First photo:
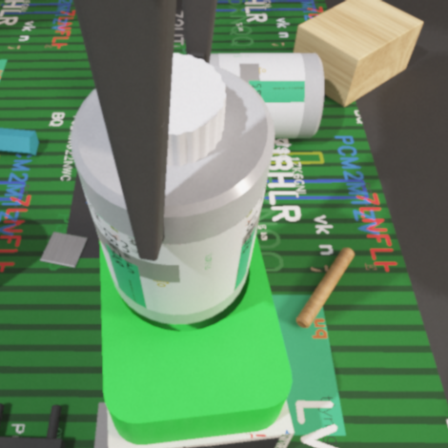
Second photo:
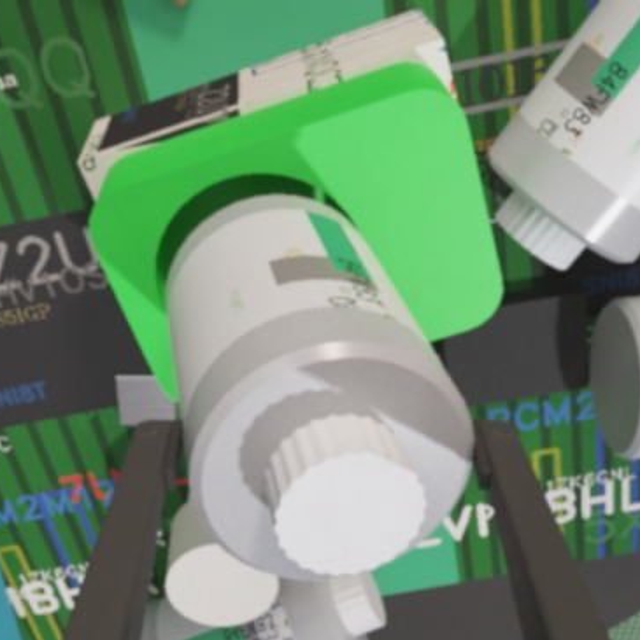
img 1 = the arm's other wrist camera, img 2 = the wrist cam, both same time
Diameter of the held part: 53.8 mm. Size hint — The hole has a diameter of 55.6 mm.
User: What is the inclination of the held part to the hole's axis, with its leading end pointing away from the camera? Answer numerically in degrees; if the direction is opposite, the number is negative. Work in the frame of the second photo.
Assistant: 1
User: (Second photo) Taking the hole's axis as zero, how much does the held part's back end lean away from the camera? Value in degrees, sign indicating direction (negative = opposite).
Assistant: -1
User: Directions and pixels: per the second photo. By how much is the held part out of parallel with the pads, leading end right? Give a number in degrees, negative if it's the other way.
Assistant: -10
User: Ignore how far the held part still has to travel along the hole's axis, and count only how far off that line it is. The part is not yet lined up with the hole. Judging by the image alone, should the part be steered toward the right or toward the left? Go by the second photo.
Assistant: Toward the left
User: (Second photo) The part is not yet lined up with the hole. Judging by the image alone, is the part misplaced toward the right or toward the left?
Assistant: Toward the right
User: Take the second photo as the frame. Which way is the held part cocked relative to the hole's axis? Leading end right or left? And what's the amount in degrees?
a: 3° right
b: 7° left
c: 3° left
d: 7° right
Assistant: b
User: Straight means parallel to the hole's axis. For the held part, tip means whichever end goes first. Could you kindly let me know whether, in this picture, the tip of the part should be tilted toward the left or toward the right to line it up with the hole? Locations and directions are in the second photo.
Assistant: The tip should be tilted toward the right.
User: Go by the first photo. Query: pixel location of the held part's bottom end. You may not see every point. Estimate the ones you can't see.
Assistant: (179, 260)
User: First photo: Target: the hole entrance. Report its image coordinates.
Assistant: (182, 269)
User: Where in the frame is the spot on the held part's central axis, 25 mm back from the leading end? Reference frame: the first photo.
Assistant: (177, 228)
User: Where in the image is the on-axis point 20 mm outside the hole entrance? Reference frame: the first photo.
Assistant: (181, 241)
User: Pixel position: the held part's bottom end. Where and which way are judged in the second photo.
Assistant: (272, 295)
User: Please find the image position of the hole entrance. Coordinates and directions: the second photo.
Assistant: (262, 276)
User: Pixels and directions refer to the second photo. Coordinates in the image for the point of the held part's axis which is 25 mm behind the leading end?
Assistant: (288, 341)
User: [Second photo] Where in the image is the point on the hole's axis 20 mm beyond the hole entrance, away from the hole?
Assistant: (263, 311)
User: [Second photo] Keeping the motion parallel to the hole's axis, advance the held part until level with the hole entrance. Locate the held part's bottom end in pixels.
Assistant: (271, 278)
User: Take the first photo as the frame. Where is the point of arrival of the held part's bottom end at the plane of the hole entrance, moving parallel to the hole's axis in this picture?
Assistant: (179, 274)
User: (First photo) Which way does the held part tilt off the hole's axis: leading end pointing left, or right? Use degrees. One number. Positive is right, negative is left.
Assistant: 1
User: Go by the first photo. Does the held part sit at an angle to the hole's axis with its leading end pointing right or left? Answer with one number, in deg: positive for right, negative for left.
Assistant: 1
